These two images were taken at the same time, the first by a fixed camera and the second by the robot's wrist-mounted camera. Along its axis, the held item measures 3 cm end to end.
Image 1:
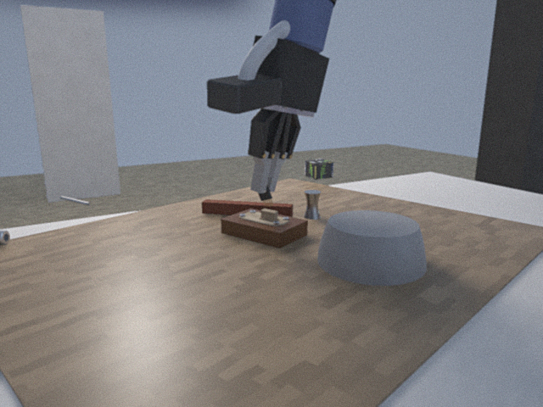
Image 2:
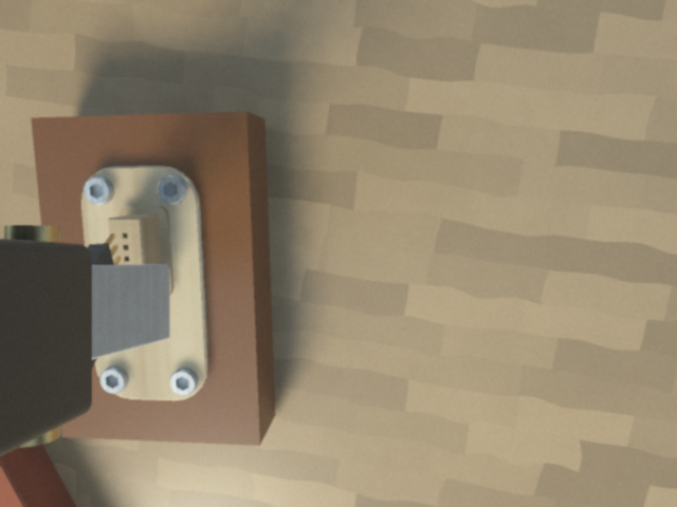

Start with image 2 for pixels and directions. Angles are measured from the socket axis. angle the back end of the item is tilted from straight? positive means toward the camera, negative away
+5.8°
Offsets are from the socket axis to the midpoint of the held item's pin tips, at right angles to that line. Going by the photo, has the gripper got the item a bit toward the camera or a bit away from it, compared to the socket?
A bit toward the camera, 2 mm.
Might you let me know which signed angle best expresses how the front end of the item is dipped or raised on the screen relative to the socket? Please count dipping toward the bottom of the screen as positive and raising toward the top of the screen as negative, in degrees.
-19.9°
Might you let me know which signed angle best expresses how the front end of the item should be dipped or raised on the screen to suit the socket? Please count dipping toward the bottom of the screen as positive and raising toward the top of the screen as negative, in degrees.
+19.9°
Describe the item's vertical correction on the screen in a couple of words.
Move it down
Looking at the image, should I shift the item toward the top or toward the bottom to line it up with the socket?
Shift it toward the bottom of the image.
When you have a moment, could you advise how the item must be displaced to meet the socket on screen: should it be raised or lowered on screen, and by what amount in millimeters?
Lowered, 1 mm
